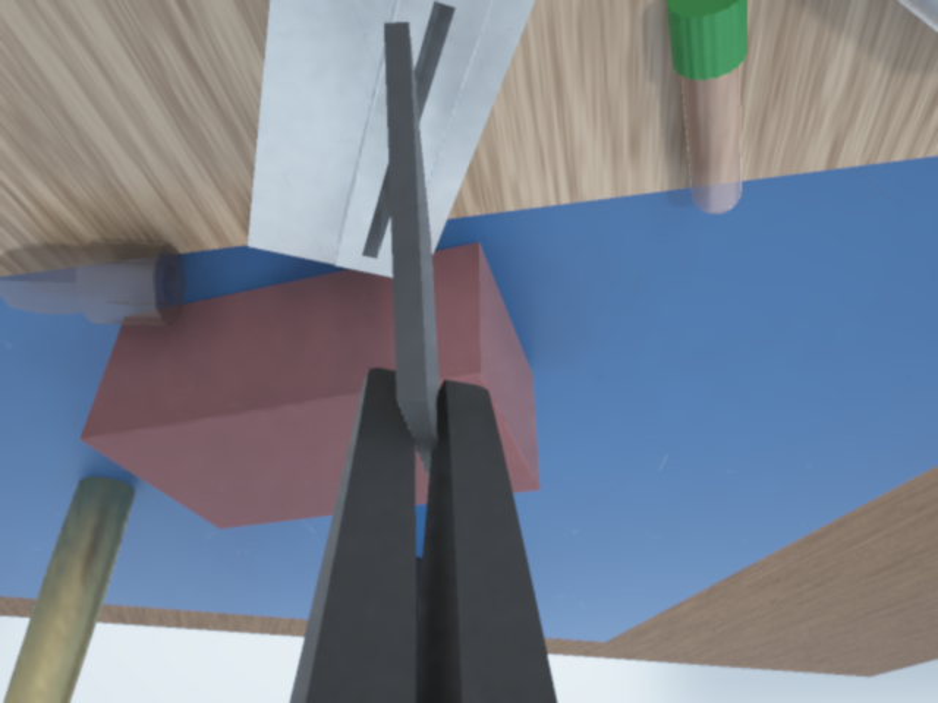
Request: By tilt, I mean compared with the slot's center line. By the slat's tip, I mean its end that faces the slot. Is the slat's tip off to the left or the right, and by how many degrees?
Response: The left, 6°
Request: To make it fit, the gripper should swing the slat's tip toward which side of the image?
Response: Right
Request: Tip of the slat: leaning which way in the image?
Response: Left
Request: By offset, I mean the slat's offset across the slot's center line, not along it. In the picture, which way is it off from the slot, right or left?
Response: right
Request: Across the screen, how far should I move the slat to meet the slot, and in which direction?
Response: 2 mm to the left
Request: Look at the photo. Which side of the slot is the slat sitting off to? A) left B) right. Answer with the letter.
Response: B
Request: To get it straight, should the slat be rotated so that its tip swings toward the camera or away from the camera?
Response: Away from the camera
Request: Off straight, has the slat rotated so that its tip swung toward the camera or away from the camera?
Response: Toward the camera
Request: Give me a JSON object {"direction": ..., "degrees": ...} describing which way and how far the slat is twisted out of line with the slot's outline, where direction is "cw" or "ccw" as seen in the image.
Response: {"direction": "ccw", "degrees": 18}
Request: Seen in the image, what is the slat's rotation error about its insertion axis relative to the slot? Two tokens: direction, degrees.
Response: anticlockwise 18
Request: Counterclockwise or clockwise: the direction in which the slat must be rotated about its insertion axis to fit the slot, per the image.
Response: clockwise
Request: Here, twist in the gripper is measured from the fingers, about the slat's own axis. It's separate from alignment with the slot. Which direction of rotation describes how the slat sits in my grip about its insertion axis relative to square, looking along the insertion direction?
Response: Counterclockwise
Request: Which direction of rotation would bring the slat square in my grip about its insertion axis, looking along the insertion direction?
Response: Clockwise
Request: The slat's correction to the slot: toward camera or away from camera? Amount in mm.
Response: Away from camera, 10 mm.
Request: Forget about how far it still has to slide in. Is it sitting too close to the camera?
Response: Yes
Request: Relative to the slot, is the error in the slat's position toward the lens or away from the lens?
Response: Toward the lens
